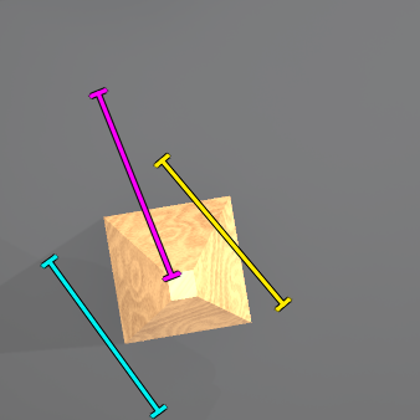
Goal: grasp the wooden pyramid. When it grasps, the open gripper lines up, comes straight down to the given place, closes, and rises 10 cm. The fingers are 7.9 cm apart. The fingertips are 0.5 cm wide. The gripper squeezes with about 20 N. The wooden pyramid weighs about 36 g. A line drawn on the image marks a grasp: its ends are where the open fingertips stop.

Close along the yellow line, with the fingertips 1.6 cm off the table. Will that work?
No
